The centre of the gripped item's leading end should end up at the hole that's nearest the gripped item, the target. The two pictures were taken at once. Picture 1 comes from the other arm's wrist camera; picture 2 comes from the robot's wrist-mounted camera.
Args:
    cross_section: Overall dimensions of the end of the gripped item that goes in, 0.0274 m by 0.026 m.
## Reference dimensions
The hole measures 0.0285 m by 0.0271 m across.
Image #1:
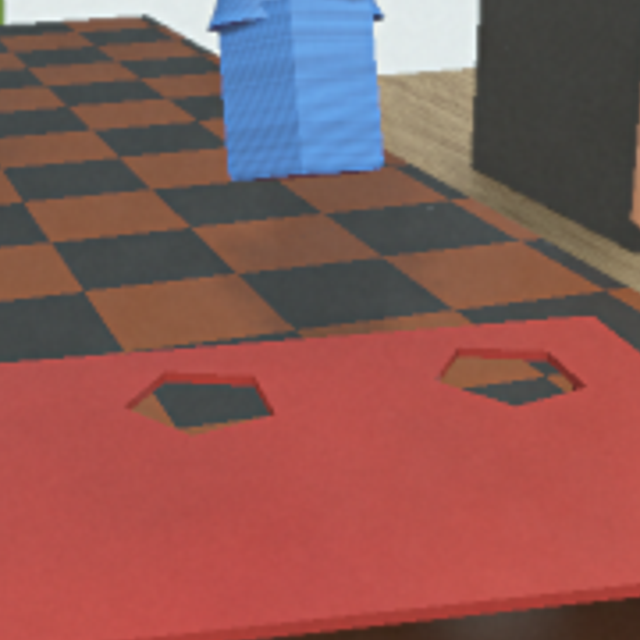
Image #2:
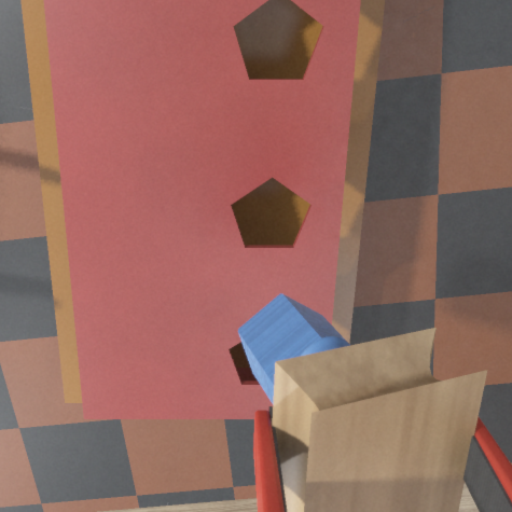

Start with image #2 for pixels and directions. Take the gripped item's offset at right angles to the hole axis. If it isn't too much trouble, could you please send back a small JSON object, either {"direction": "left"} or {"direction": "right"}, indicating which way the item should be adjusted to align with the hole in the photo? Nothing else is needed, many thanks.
{"direction": "right"}

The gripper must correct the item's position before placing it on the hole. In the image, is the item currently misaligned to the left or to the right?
To the left

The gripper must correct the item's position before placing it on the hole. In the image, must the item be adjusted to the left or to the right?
To the right

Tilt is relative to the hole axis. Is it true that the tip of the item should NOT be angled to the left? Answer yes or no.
yes

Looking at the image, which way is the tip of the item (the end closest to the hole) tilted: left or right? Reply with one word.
left

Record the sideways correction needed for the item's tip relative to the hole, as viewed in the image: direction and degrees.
Right, 18.0°

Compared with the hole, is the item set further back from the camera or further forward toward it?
Further back

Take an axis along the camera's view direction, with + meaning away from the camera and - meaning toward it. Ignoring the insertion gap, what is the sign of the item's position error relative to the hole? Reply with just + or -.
+
